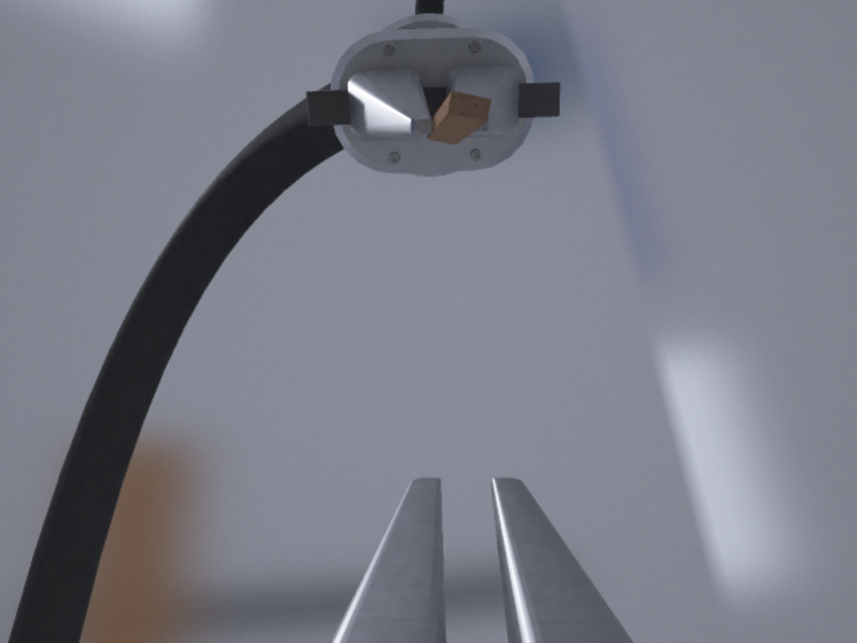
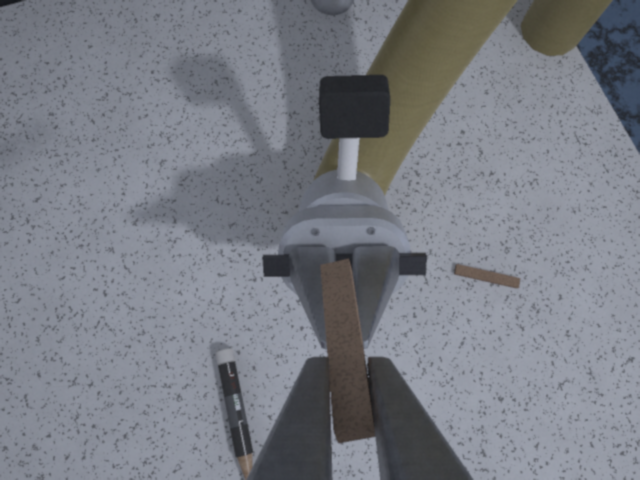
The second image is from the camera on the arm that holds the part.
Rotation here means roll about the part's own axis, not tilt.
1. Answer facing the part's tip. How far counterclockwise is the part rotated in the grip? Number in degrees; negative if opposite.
-13
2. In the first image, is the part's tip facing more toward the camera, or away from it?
Toward
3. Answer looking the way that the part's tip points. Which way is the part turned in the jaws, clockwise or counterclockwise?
Counterclockwise
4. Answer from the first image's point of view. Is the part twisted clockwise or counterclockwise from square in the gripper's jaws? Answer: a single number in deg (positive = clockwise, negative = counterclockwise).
13
